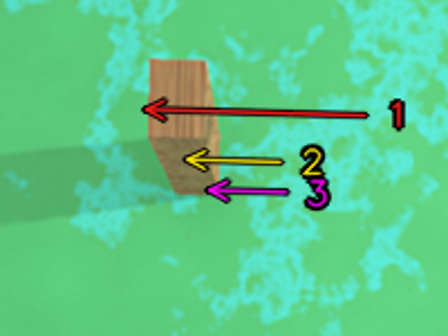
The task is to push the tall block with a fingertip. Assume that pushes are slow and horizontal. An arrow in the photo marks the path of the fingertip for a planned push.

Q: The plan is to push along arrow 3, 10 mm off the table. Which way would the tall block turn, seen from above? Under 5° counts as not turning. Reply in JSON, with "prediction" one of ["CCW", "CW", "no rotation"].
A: {"prediction": "CW"}
